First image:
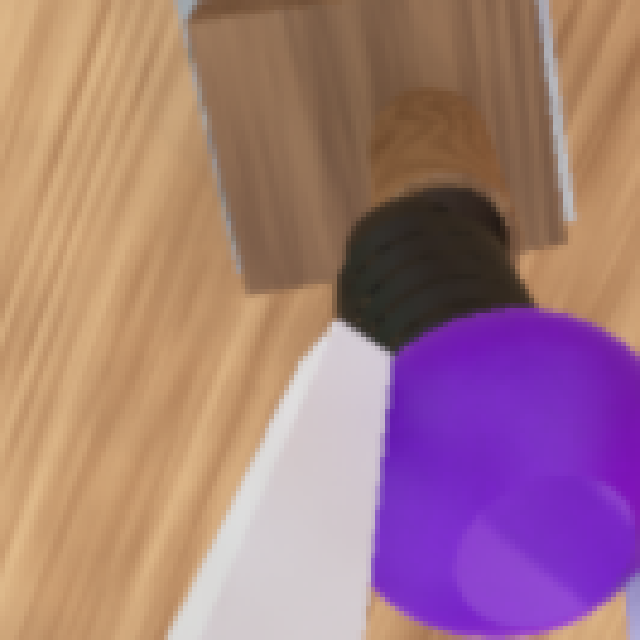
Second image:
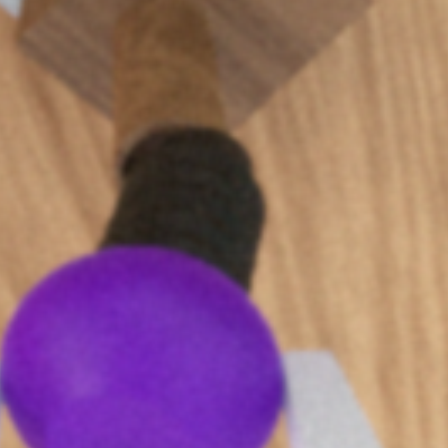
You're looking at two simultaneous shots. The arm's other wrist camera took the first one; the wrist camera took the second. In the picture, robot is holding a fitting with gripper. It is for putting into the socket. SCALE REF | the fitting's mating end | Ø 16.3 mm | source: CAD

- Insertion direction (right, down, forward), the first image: [-0.16, -0.38, 0.91]
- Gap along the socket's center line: 4 mm
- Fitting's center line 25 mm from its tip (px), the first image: (449, 345)
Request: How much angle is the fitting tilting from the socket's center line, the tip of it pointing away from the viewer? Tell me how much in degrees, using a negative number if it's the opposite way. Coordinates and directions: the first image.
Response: -9
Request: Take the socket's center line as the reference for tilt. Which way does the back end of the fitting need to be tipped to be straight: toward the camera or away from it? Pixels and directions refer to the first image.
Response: The back end needs to be tipped toward the camera.
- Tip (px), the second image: (205, 168)
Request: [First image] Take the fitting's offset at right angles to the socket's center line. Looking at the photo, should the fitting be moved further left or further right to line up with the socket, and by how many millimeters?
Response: Further right, 6 mm
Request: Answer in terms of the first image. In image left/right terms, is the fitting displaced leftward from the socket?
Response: Yes
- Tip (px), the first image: (404, 251)
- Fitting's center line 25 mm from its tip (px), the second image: (178, 256)
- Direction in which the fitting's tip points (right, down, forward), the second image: [0.15, -0.59, 0.80]
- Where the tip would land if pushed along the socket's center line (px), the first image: (404, 241)
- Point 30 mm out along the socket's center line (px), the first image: (464, 329)
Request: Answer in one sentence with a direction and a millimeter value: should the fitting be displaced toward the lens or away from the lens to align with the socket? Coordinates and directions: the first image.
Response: It should be displaced 1 mm away from the lens.
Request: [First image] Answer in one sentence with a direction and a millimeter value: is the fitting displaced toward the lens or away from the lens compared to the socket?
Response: It is displaced 1 mm toward the lens.
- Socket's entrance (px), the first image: (448, 245)
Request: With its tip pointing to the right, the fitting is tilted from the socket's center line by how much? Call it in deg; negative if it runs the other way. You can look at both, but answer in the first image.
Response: -9
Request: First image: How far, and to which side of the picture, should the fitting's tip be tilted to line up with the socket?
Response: 9° to the right
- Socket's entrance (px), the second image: (173, 173)
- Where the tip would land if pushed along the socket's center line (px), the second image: (203, 156)
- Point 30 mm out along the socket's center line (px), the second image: (181, 280)
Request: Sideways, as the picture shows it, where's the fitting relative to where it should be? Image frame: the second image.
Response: Too far right
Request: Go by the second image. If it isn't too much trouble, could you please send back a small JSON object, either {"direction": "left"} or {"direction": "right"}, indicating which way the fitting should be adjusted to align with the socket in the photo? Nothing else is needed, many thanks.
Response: {"direction": "left"}
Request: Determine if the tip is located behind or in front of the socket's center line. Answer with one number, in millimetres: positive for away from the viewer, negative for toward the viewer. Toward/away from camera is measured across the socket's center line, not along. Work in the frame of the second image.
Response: -3
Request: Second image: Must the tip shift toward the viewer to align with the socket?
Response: No
